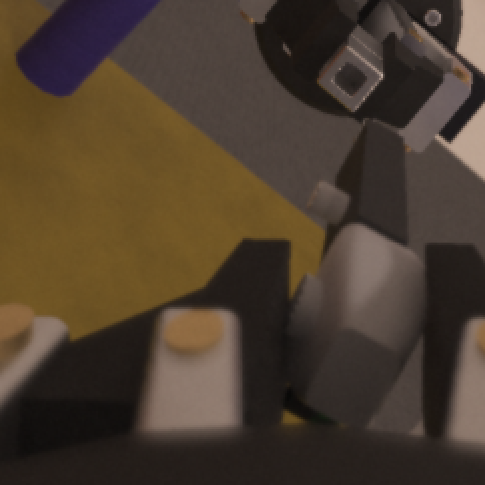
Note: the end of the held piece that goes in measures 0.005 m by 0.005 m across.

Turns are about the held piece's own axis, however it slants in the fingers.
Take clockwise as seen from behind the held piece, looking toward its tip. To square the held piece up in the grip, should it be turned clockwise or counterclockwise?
counterclockwise
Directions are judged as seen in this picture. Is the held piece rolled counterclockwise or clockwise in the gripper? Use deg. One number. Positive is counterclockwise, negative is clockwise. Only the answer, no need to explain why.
-27
